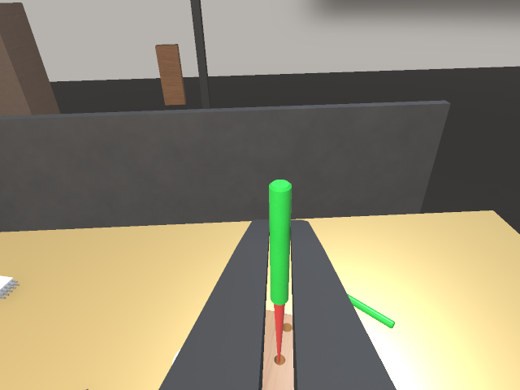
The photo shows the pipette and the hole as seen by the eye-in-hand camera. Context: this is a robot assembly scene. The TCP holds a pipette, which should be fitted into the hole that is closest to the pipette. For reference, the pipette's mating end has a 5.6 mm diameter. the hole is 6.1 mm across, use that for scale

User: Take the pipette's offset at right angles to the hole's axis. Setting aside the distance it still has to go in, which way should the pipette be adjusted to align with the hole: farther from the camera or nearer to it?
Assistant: Farther
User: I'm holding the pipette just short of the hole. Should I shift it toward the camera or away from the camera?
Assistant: I should shift it away from the camera.
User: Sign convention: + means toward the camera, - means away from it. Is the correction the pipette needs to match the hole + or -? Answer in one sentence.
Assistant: The correction is -.
